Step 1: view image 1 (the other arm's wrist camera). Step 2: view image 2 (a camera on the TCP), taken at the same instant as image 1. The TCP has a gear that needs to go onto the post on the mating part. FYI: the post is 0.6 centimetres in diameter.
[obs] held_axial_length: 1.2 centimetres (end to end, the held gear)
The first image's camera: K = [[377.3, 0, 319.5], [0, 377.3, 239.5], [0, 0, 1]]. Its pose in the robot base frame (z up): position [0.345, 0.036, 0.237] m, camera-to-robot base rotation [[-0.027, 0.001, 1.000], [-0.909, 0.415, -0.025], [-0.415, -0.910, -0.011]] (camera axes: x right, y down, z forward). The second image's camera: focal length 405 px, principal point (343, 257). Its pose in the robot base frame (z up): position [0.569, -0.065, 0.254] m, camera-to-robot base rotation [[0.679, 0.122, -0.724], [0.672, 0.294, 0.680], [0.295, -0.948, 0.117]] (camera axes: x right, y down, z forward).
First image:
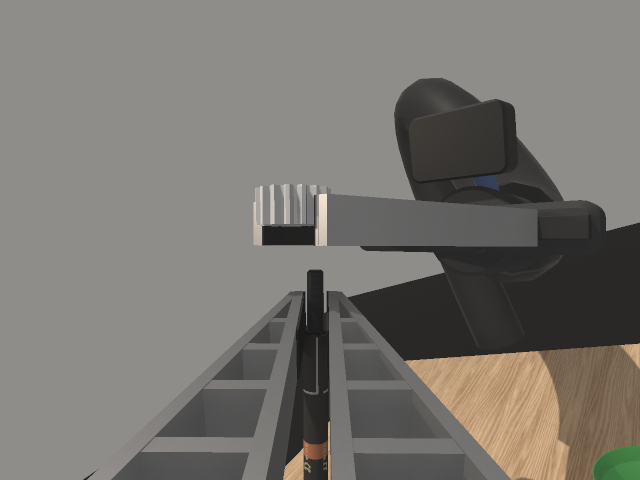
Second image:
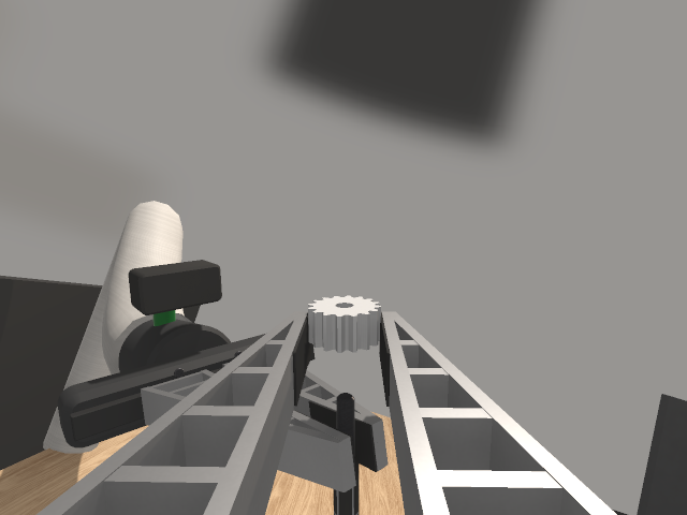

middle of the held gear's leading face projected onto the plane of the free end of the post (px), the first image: (293, 271)
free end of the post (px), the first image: (315, 269)
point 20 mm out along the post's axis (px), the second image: (344, 338)

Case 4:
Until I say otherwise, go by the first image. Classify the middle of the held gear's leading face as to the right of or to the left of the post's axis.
left
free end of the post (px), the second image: (345, 396)

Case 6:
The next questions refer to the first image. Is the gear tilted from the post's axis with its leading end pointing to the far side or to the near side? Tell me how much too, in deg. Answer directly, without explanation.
0.2 degrees to the far side
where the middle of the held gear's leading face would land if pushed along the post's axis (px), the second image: (345, 380)
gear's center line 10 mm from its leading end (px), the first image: (293, 195)
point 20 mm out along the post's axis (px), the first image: (315, 213)
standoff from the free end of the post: 15.6 mm
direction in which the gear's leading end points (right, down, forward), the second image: [0.01, 0.99, 0.17]

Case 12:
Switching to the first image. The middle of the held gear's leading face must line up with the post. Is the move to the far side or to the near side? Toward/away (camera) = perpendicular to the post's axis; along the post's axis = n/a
far side

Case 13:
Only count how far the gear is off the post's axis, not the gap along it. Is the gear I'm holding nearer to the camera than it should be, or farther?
It's nearer than it should be.
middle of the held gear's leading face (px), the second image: (344, 338)
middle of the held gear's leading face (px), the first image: (293, 225)
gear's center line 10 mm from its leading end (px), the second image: (344, 310)

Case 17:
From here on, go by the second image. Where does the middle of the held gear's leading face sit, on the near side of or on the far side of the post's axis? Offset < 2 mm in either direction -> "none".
far side

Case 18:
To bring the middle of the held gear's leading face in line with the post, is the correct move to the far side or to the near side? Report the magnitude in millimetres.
10.9 mm to the near side
